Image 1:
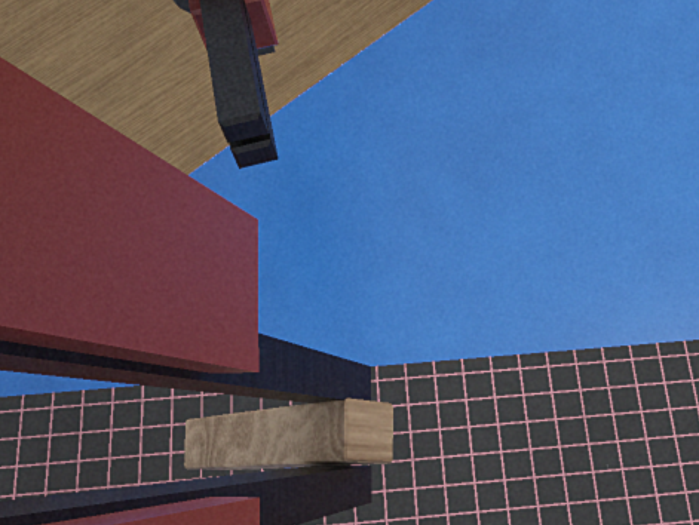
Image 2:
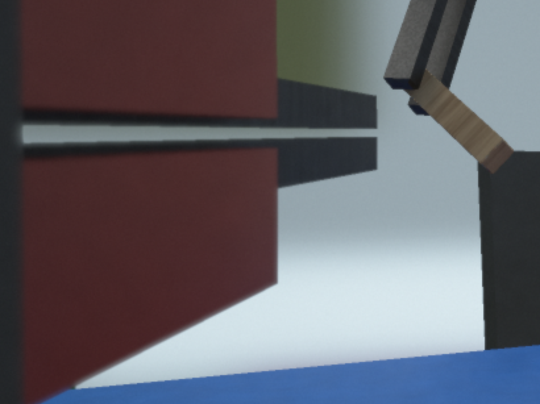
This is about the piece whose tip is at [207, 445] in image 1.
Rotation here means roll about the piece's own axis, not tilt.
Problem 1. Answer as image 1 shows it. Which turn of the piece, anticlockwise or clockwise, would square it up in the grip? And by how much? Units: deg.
anticlockwise, 3.7 degrees
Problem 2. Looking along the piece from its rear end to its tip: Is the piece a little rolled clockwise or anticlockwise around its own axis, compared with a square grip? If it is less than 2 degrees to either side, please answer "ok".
clockwise
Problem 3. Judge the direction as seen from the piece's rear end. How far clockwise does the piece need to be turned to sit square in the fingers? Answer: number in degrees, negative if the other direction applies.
-3.7
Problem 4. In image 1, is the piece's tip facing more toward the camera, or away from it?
away
